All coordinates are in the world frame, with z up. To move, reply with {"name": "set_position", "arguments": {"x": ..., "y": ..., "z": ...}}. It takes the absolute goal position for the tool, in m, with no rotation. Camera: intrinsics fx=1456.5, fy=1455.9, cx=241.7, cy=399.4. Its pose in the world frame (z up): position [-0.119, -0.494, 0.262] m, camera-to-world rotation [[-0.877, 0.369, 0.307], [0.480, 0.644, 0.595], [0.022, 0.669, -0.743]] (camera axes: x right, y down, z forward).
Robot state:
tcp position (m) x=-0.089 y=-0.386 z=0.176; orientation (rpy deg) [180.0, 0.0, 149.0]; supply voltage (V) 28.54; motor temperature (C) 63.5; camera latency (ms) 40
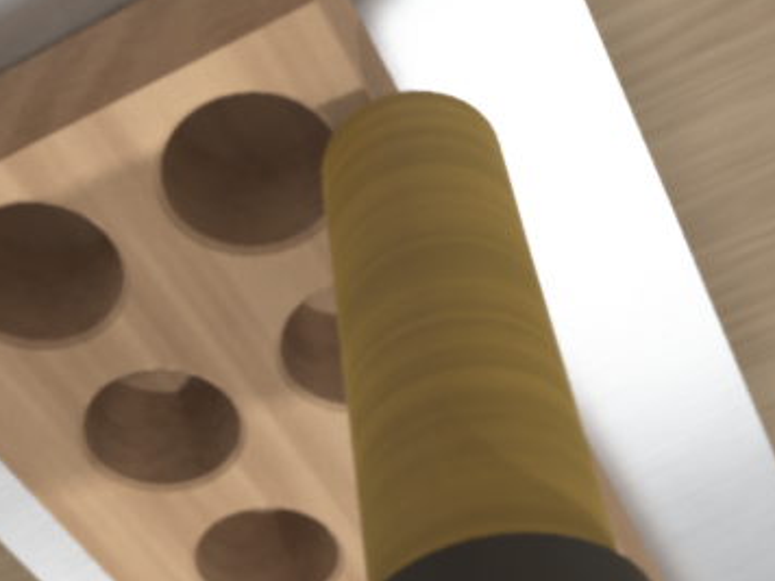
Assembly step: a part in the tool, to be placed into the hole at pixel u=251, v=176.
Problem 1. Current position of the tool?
x=-0.089 y=-0.386 z=0.176
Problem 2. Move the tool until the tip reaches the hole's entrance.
{"name": "set_position", "arguments": {"x": -0.069, "y": -0.393, "z": 0.172}}
